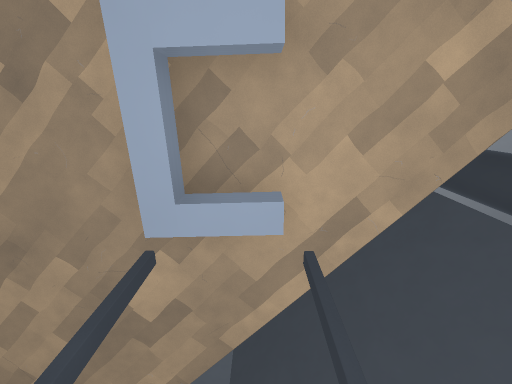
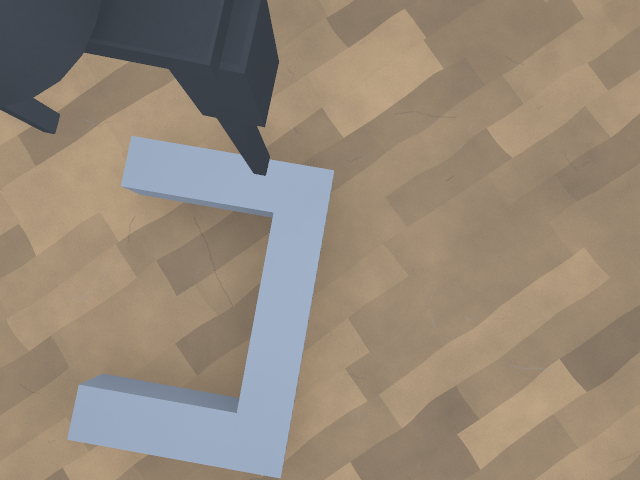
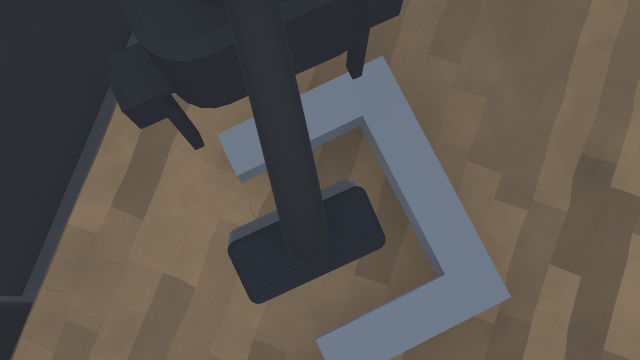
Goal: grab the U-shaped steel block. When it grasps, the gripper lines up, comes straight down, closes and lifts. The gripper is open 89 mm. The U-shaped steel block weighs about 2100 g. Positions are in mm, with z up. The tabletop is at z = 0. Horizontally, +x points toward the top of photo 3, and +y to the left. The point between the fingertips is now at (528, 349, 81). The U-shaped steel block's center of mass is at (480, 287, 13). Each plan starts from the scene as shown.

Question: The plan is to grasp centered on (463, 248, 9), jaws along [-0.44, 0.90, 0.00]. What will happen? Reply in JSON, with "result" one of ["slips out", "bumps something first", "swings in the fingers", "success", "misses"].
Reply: {"result": "swings in the fingers"}

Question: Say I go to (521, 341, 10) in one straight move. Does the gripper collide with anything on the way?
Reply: Yes

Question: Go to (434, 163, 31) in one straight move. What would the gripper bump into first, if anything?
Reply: Nothing
